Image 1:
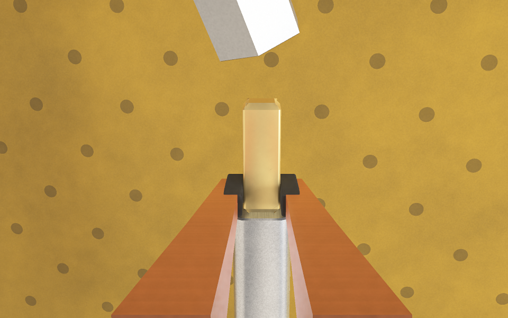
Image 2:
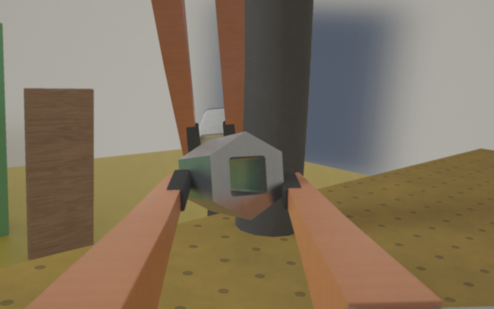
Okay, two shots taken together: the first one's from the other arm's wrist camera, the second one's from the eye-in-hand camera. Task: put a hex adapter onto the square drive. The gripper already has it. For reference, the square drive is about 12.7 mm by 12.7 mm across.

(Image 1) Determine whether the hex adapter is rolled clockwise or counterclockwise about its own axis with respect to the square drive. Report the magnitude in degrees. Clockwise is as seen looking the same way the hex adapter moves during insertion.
clockwise, 4°
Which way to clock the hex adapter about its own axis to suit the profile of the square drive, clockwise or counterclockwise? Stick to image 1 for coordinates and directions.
counterclockwise
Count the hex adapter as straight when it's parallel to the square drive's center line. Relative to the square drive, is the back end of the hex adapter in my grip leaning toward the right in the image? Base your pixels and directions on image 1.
No
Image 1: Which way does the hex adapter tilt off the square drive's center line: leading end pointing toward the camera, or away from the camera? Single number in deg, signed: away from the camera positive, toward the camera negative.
+14
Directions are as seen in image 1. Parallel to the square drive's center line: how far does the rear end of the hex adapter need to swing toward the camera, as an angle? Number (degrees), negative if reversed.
-14
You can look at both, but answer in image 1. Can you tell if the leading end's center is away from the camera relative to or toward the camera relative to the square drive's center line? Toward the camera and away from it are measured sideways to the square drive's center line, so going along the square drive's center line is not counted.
toward
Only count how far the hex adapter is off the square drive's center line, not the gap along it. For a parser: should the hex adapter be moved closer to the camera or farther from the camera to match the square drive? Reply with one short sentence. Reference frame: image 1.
It should be moved farther from the camera.
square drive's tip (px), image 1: (261, 100)
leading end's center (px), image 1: (259, 40)
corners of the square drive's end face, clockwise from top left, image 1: (246, 97), (276, 97), (277, 103), (245, 103)
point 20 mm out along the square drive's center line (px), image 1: (261, 39)
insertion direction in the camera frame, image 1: [0.00, 0.96, 0.29]
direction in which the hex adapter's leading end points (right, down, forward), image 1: [0.35, 0.80, 0.49]
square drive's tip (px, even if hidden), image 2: (210, 171)
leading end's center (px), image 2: (209, 175)
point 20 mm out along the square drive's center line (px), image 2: (208, 184)
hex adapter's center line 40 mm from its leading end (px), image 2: (242, 175)
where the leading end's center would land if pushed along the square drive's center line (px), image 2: (211, 163)
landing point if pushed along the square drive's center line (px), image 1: (259, 102)
